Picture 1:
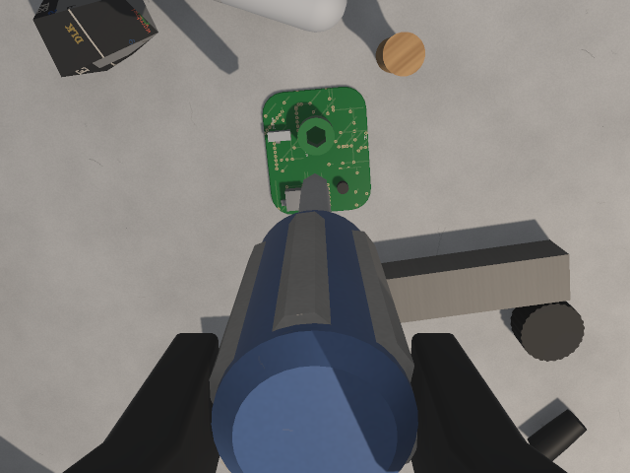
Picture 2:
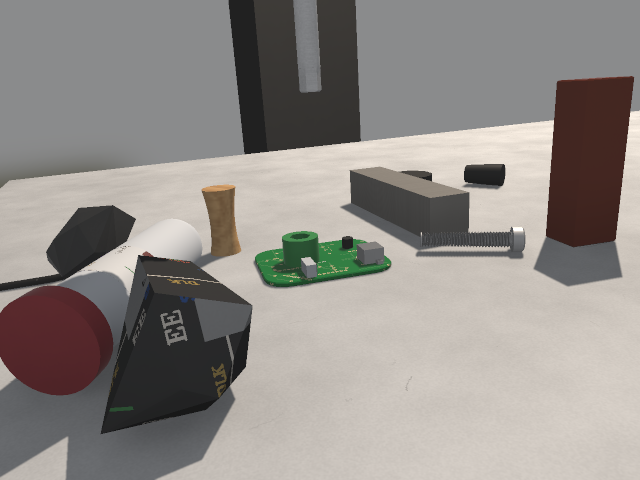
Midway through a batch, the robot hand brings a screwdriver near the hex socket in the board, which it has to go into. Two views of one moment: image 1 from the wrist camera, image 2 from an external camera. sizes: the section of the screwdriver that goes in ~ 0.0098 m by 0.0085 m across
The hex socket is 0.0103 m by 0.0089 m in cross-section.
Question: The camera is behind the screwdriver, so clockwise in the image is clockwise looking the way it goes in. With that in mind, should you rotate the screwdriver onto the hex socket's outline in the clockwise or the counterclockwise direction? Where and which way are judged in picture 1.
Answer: Rotate it in the counterclockwise direction.
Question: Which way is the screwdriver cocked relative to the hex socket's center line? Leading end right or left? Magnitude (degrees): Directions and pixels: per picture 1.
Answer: 0 degrees
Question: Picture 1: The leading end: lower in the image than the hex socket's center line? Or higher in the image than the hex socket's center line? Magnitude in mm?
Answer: lower, 9.7 mm
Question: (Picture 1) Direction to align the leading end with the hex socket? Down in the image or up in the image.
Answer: up
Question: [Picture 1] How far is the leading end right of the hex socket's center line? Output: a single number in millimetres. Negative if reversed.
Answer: -0.5
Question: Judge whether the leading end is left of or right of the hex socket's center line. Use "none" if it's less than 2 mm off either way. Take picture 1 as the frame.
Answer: none
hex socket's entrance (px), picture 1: [316, 136]
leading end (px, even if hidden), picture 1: [314, 186]
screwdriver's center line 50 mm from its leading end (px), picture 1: [314, 222]
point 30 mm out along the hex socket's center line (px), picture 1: [316, 145]
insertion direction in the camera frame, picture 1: [0.00, -0.29, 0.96]
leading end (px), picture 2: [310, 91]
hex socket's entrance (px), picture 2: [299, 236]
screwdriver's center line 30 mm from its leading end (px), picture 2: [306, 19]
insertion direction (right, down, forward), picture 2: [0.06, 0.95, 0.29]
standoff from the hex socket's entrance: 66.3 mm
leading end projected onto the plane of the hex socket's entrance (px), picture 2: [319, 234]
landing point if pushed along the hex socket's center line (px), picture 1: [314, 157]
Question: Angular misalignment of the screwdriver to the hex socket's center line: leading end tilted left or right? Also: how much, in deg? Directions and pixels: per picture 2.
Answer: 0 degrees
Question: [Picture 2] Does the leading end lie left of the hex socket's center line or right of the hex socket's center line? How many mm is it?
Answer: right, 9.7 mm
